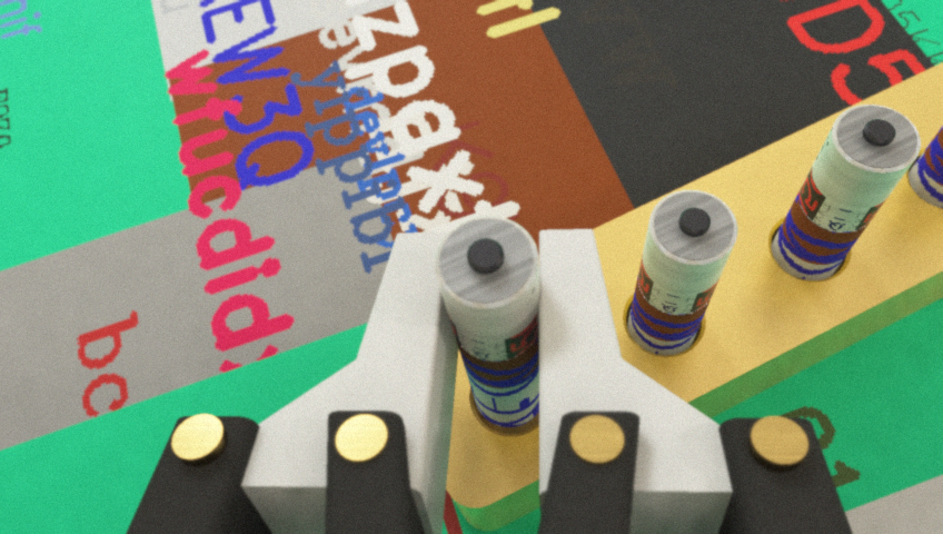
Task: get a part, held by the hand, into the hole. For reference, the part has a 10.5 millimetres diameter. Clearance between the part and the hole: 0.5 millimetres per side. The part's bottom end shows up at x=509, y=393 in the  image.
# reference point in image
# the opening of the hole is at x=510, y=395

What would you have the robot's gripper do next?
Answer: It's lined up and straight, so guide it straight in.
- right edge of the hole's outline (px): x=548, y=388
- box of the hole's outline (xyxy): [473, 359, 549, 433]
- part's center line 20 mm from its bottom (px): x=501, y=345
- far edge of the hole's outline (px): x=504, y=360
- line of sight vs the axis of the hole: 18 degrees
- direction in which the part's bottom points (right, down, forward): [0.09, 0.45, 0.89]
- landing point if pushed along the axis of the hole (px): x=509, y=394
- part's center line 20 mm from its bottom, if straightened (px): x=500, y=346
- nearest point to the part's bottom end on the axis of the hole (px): x=510, y=395
